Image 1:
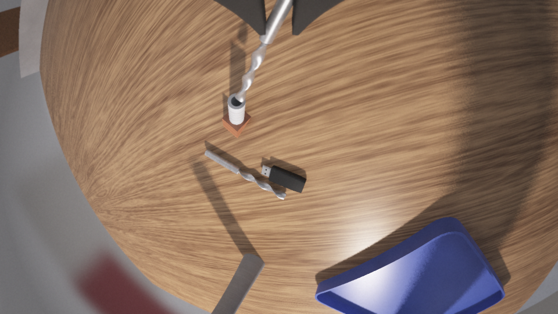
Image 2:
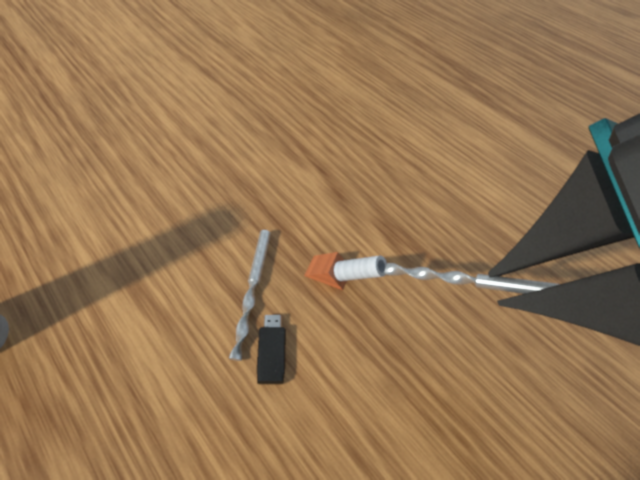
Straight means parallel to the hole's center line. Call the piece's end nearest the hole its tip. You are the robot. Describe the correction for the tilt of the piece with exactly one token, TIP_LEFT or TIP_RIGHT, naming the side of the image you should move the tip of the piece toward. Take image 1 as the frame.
TIP_RIGHT

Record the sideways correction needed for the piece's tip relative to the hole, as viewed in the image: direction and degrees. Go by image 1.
Right, 13°

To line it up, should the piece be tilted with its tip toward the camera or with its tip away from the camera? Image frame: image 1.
Tilt it 12° with its tip away from the camera.

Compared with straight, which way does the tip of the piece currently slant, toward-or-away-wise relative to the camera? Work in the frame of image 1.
Toward the camera

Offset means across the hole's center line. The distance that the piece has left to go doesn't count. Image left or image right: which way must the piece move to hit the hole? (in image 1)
Image left
